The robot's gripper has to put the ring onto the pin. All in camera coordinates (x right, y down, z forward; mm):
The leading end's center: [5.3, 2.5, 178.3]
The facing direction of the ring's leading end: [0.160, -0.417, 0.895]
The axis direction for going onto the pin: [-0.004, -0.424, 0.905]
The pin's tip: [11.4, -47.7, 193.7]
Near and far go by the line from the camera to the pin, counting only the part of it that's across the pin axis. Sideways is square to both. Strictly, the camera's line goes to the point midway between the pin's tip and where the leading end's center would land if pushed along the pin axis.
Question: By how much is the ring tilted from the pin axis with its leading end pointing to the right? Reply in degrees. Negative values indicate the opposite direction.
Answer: +9
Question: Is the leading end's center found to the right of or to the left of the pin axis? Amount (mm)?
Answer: left, 12.2 mm
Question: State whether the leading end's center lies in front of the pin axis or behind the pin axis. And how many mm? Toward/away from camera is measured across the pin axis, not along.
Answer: behind, 37.4 mm
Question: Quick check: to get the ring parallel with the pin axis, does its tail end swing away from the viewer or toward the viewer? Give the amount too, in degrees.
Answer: away, 2°
